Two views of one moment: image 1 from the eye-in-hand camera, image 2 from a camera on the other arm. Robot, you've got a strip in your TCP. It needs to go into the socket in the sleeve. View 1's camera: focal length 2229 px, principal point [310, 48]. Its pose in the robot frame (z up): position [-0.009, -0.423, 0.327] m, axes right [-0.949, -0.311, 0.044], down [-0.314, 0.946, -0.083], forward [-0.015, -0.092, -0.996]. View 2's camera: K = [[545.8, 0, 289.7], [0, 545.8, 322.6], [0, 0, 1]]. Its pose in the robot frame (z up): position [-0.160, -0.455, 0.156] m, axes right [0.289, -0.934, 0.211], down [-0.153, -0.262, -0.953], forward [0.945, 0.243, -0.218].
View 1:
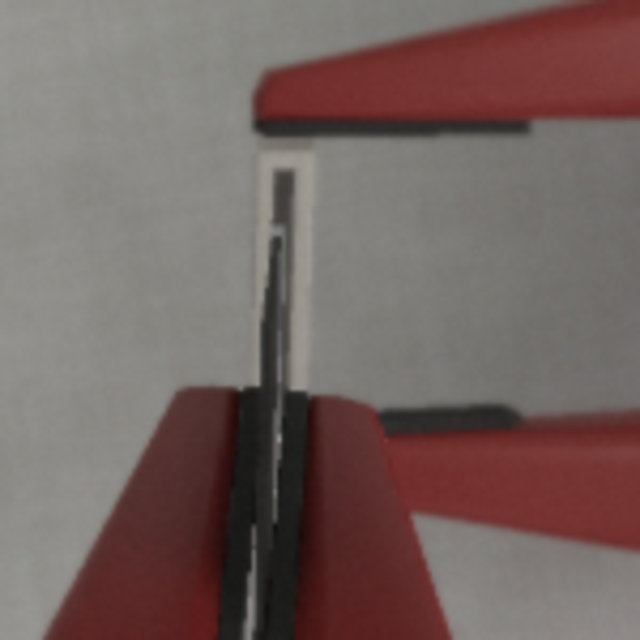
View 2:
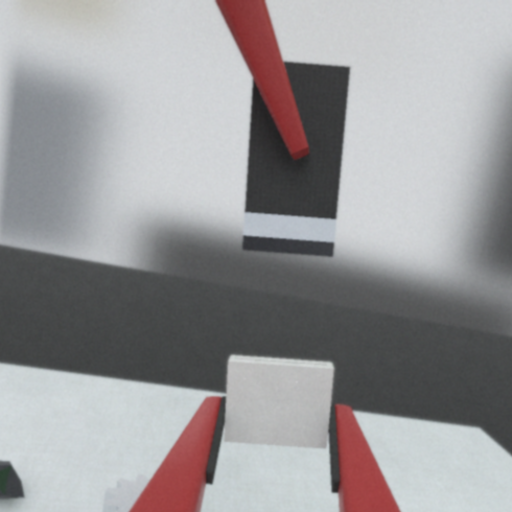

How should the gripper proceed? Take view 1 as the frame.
It's lined up and straight, so push it straight in.
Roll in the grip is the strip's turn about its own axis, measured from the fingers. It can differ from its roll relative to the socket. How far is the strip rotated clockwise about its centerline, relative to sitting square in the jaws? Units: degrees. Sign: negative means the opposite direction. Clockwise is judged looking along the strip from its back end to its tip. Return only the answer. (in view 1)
-3
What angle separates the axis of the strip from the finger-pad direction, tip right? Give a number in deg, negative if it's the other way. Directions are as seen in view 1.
0
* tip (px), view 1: [274, 369]
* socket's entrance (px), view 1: [280, 303]
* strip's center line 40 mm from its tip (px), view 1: [263, 491]
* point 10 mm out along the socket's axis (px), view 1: [278, 321]
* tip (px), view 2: [287, 253]
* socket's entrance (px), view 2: [281, 360]
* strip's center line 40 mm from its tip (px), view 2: [299, 97]
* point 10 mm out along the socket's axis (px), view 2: [283, 326]
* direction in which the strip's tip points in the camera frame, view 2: [-0.08, 0.98, 0.18]
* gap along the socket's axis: 30.0 mm
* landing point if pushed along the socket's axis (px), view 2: [280, 360]
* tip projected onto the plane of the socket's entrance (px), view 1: [280, 306]
